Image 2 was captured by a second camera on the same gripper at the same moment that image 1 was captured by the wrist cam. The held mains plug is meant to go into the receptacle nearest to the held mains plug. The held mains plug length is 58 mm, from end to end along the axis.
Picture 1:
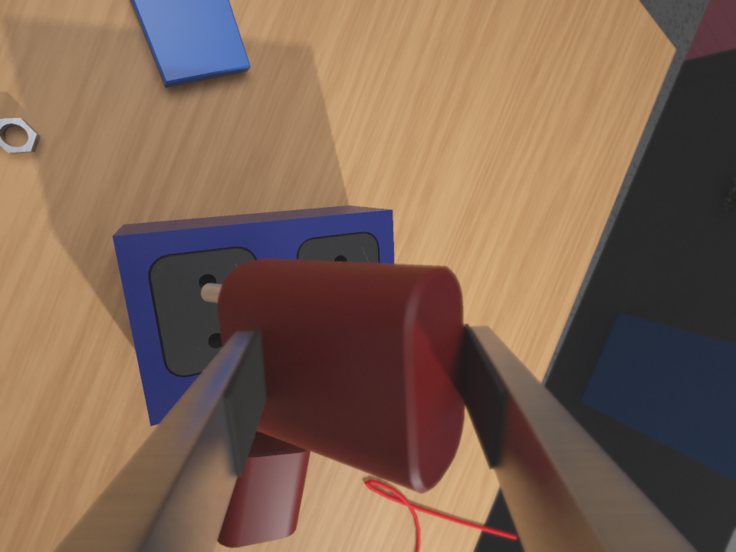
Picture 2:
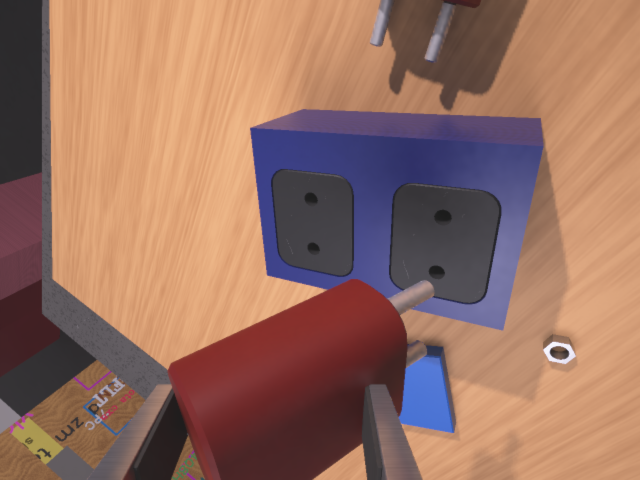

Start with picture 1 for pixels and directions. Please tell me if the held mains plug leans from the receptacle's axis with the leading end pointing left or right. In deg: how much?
left, 30°

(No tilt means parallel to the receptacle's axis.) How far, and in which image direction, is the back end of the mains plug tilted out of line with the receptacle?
30° to the right

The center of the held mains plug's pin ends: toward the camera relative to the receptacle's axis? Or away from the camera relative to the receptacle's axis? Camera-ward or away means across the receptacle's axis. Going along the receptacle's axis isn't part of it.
toward
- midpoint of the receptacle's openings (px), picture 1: (212, 311)
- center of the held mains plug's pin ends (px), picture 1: (213, 331)
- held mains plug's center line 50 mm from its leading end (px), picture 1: (399, 369)
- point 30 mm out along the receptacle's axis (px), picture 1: (226, 345)
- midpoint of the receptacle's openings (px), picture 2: (439, 245)
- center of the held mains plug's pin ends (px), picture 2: (425, 318)
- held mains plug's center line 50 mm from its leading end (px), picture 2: (239, 429)
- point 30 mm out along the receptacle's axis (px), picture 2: (417, 299)
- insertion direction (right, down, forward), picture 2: [0.43, -0.43, 0.80]
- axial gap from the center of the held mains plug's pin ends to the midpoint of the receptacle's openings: 31.2 mm
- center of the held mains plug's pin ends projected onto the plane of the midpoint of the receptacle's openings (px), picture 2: (446, 260)
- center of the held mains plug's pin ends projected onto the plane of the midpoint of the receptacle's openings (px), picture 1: (201, 299)

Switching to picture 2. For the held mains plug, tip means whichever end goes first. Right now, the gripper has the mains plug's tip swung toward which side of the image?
Right

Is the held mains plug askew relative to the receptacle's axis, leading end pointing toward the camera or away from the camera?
toward
